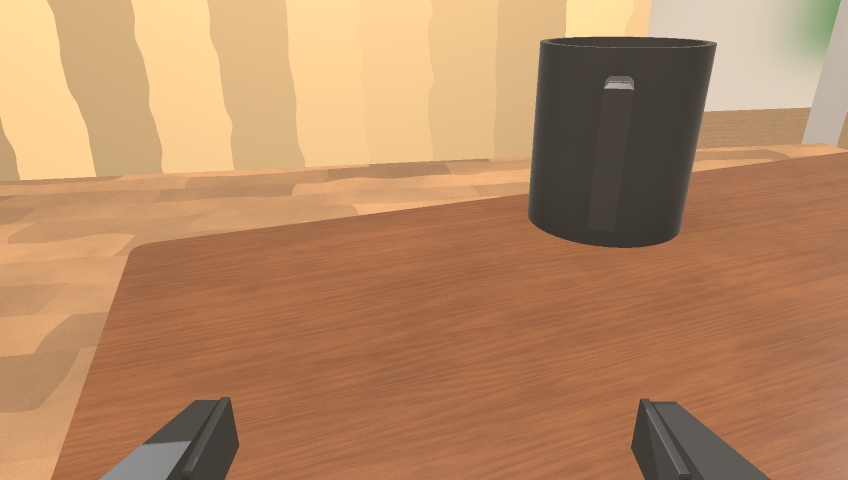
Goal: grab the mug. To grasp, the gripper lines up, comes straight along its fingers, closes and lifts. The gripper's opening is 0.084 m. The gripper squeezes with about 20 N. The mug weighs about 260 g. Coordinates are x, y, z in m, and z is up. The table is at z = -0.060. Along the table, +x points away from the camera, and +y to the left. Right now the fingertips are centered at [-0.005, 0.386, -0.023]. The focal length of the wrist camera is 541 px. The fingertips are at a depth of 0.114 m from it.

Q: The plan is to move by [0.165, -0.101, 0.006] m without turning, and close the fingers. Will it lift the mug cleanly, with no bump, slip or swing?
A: Yes
